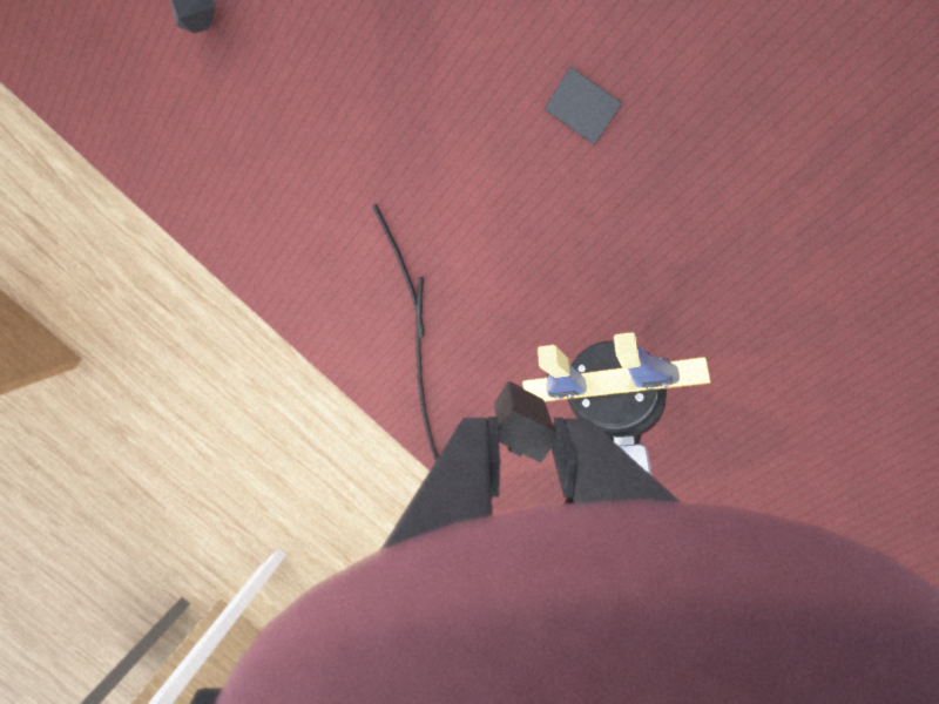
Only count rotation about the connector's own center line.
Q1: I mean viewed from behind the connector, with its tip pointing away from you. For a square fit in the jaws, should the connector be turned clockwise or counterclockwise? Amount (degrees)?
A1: 30 degrees counterclockwise
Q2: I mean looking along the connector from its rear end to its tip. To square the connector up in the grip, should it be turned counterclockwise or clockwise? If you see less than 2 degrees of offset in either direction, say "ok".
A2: counterclockwise
